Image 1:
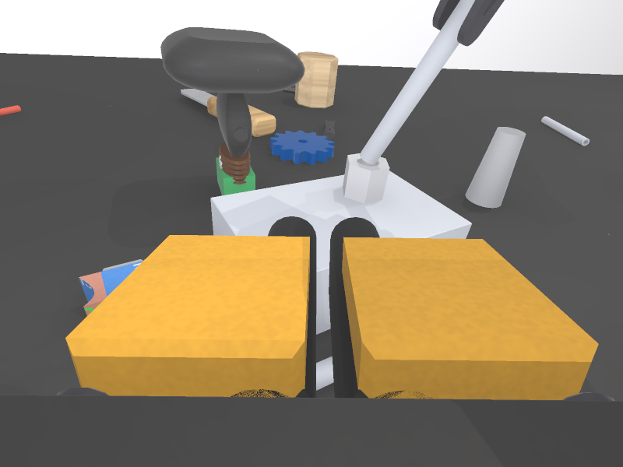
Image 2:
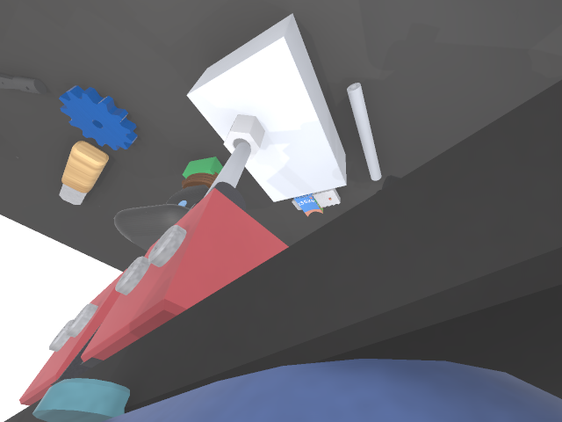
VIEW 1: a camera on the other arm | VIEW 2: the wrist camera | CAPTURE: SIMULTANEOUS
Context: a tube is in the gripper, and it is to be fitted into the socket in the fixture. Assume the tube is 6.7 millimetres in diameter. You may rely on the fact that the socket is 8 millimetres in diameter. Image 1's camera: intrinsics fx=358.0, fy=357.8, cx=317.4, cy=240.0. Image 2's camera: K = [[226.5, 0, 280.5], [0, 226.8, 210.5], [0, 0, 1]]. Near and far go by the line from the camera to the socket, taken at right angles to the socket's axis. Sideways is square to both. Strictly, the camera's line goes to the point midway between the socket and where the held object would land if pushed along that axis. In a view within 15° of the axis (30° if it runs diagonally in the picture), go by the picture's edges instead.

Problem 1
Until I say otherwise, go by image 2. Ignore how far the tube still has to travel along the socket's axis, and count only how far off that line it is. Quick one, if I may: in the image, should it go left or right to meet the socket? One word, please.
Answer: left
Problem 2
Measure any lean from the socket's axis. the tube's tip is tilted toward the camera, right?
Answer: no
